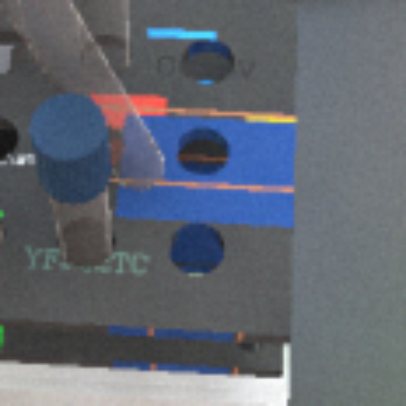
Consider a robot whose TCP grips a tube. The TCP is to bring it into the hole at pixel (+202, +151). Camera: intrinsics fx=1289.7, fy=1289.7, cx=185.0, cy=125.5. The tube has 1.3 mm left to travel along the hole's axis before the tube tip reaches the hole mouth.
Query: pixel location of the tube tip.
(142, 170)

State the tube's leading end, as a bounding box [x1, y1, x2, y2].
[120, 151, 164, 191]

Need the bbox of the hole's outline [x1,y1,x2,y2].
[175, 127, 229, 175]

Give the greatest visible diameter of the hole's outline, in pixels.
54

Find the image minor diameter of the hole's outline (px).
47

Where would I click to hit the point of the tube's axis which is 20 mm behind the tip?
(100, 104)

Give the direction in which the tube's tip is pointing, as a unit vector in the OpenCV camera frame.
[0.29, 0.52, 0.80]

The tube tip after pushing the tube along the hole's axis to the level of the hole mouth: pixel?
(142, 174)

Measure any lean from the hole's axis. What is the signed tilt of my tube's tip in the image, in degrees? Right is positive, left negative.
16.7°

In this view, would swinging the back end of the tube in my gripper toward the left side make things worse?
Yes

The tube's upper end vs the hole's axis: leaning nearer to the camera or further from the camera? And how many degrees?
4.0° further

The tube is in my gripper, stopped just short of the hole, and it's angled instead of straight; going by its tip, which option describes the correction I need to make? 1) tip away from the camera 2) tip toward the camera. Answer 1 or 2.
1

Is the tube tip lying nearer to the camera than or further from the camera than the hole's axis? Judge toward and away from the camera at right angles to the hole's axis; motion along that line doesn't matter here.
nearer

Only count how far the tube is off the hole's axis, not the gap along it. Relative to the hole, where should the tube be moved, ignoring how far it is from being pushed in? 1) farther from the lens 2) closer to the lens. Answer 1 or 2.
1

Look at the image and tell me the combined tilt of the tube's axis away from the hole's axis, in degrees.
17.2
